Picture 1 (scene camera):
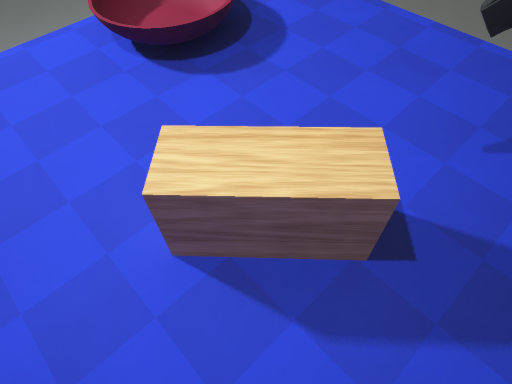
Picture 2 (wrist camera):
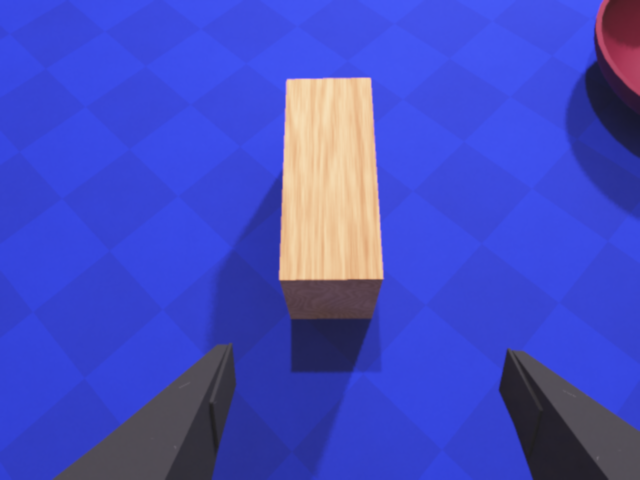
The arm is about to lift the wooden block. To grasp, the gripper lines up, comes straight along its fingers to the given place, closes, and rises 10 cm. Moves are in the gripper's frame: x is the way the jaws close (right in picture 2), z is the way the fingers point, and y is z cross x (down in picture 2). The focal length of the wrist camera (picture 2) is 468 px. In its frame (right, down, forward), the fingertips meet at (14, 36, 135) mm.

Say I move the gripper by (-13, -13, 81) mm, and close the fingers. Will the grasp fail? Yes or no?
No

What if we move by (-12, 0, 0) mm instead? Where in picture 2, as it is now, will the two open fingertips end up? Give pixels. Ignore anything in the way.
(195, 363) and (461, 368)

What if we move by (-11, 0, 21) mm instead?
(214, 321) and (448, 325)

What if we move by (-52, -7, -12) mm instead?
(26, 370) and (317, 376)

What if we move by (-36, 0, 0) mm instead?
(113, 361) and (376, 366)
